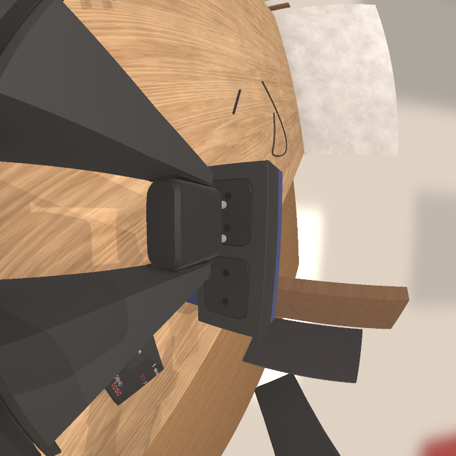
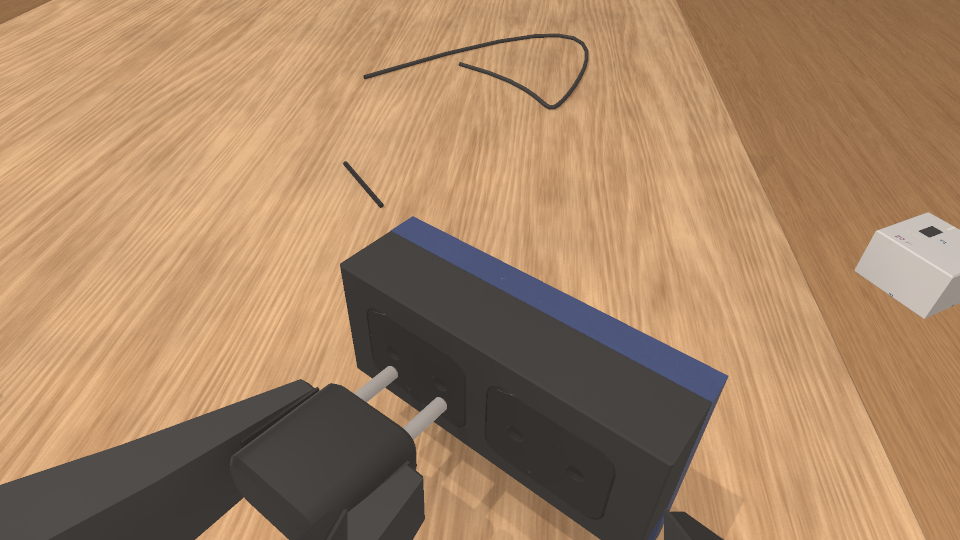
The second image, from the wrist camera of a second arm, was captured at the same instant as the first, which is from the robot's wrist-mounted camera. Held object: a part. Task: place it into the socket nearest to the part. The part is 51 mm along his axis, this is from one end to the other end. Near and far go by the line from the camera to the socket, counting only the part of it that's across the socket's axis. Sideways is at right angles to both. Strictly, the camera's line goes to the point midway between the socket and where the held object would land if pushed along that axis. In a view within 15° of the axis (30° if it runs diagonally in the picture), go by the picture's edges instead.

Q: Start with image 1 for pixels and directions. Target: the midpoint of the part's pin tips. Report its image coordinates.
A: x=223, y=221
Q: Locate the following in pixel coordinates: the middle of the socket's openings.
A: x=227, y=212
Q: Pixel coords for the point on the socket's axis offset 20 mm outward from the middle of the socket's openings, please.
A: x=207, y=210
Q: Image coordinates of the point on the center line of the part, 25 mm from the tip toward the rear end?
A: x=199, y=222
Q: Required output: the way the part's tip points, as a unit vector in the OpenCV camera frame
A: [0.43, -0.05, 0.90]
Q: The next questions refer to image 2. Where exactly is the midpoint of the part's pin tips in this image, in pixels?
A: x=417, y=386
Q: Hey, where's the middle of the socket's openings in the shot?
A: x=415, y=368
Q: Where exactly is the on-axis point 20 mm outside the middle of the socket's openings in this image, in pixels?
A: x=366, y=410
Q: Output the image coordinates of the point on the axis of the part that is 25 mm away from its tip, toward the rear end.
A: x=353, y=441
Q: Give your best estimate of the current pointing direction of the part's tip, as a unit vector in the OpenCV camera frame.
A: [0.61, -0.46, 0.65]
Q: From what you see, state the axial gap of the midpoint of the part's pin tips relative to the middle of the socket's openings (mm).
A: 5
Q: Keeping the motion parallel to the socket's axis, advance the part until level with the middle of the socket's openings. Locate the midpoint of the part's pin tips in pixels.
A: x=429, y=375
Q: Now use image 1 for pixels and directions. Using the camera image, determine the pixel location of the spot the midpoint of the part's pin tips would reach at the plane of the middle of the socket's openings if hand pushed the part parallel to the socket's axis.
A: x=227, y=221
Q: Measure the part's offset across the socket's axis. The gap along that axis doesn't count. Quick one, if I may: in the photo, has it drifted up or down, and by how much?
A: Down, 6 mm
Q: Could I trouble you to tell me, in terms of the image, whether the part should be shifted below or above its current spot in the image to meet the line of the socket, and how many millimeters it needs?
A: Above, 6 mm
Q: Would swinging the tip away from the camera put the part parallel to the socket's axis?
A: No
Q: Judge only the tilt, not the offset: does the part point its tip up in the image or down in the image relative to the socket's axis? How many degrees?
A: 1° up
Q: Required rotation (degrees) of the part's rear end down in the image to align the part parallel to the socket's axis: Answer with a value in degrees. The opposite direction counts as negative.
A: -1
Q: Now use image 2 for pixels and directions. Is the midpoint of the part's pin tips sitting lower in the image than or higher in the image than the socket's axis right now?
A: Lower
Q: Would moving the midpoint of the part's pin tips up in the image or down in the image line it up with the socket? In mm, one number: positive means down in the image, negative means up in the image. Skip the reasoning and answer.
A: -4
